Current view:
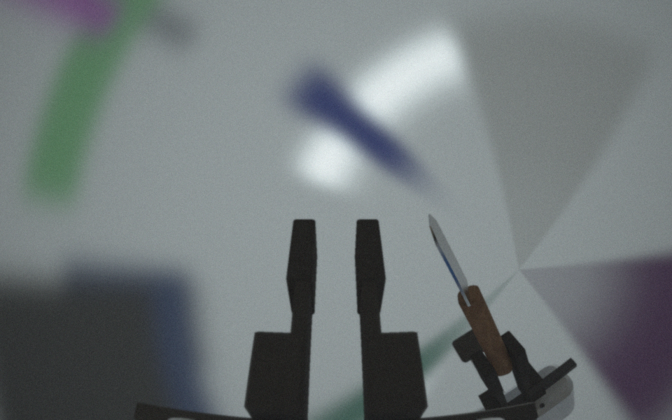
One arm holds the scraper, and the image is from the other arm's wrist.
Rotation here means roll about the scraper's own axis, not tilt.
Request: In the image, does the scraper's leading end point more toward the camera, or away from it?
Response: Toward
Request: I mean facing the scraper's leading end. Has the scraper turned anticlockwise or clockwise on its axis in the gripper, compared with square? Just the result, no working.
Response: Clockwise
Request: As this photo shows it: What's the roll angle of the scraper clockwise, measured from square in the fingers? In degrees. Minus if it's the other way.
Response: 22
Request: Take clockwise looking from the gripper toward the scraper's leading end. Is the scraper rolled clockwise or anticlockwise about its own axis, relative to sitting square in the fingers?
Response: Anticlockwise
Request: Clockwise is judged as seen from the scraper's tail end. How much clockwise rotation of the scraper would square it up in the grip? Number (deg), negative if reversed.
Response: 22
